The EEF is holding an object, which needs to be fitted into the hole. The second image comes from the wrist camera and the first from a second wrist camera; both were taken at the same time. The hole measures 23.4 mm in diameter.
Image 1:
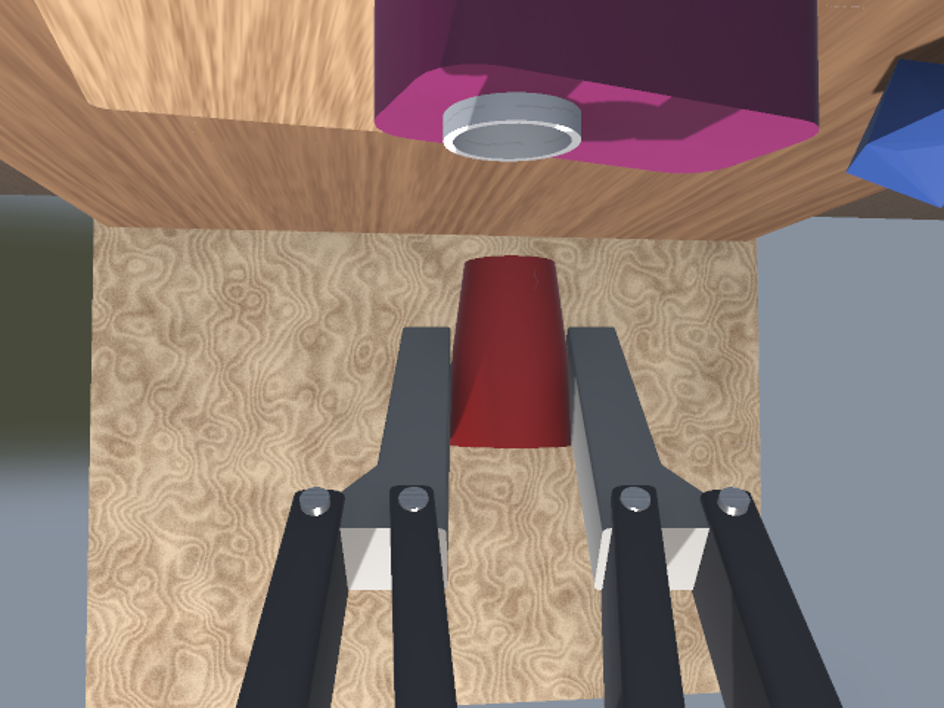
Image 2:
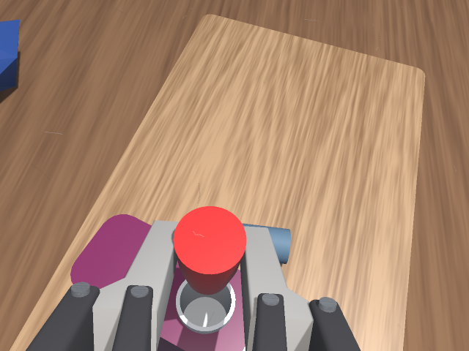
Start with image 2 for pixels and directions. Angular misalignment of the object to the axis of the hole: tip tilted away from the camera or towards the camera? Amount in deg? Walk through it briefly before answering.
Tip at [208, 272]
30 mm back along its center line: [209, 245]
If it were straight, that would be at [209, 244]
The difference has a component of 1.5 px towards the camera
At about 2.67 px/mm, that's 1.5 / 2.67 = 0.6 mm
Its tail end leans asin(0.6 / 30) = 1° that way, so its tip points away from the camera
=> Away, 1°
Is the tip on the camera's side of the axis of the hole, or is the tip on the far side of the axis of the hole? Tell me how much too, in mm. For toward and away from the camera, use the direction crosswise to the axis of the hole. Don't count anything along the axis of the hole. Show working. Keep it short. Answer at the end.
Image 2: tip at [208, 272], hole at [205, 300]
Image 1: tip at [509, 263], hole at [512, 142]
Let g be the gap along the axis, d the offset away from image 2's camera, and s the offset to the right in image 2
s ≈ 0.3 mm
In image 2 it looks 10.9 mm out along the axis: 0.26 g + 0.96 d = 10.9
In image 1 it looks 23.7 mm out along the axis: 0.96 g + 0.29 d - 0.01 s = 23.7
Solving: g = 23.2 mm, d = 5.1 mm
=> Far side, 5.1 mm
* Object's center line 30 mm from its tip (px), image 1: [509, 412]
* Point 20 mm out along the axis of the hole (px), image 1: [512, 243]
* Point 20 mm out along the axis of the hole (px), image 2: [206, 286]
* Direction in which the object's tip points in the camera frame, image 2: [-0.07, 0.52, 0.85]
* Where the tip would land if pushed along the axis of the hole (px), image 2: [207, 289]
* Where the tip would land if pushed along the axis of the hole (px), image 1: [509, 149]
